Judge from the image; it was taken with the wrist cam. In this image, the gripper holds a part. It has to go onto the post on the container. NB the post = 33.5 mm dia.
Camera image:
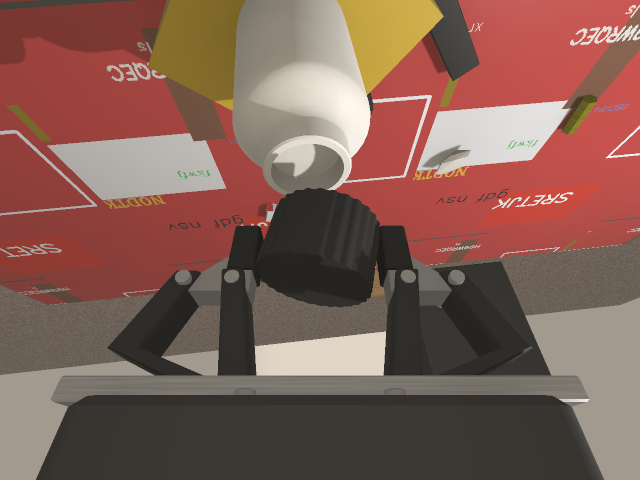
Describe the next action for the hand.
Swing the part's tail end 18° right and 4° away from the camera, pivoting on its leading end. Shift the part 4.6 mm left and 9.3 mm toward the camera. Then guide it straight on.

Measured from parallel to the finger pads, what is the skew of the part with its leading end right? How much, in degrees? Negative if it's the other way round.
12
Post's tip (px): (307, 171)
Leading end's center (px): (326, 224)
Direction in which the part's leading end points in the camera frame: [0.21, -0.83, 0.52]
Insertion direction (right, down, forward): [-0.11, -0.86, 0.50]
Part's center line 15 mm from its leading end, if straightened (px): (331, 260)
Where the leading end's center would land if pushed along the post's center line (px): (321, 186)
